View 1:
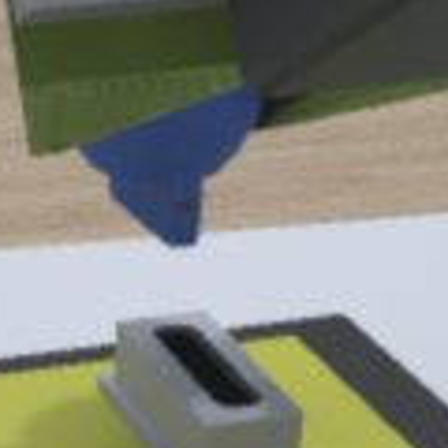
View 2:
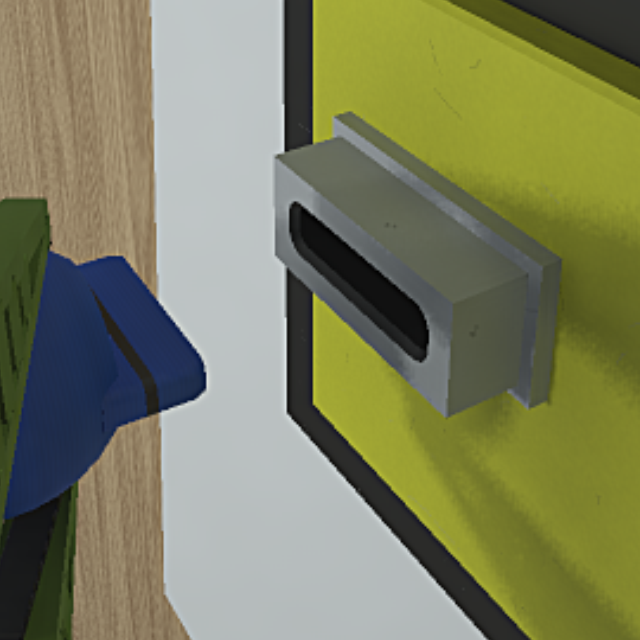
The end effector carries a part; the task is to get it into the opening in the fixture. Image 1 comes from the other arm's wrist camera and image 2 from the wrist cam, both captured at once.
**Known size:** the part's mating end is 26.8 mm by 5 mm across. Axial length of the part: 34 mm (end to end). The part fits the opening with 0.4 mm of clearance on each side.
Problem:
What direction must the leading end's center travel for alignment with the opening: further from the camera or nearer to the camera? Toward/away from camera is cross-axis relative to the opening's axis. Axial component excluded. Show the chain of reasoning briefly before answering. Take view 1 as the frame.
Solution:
View 1: leading end at (151, 219), opening at (205, 364)
View 2: leading end at (160, 319), opening at (353, 276)
Let g be the gap along the axis, d the offset away from view 1's camera, and s the offset to the right in view 1
s ≈ -9.6 mm
In view 1 it looks 21.4 mm out along the axis: 0.9 g + 0.44 d + 0.01 s = 21.4
In view 2 it looks -3.1 mm across the axis (down is positive): -0.9 d - 0.44 s = -3.1
Solving: g = 19.9 mm, d = 8.1 mm
So: Nearer
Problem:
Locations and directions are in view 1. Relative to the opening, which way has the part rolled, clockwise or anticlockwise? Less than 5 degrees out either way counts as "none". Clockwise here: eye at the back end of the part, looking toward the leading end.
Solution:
none
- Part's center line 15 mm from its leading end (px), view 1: (157, 122)
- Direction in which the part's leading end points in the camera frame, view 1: [0.02, 0.87, 0.49]
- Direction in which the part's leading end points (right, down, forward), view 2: [0.86, -0.20, 0.46]
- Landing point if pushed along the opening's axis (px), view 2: (302, 268)
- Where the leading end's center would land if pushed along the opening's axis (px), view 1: (144, 337)
